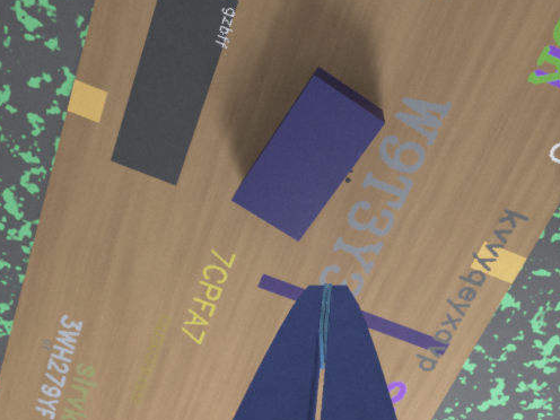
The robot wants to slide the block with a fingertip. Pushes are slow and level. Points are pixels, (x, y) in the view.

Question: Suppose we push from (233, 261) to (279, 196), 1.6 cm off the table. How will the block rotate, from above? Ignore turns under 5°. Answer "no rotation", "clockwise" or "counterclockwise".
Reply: no rotation
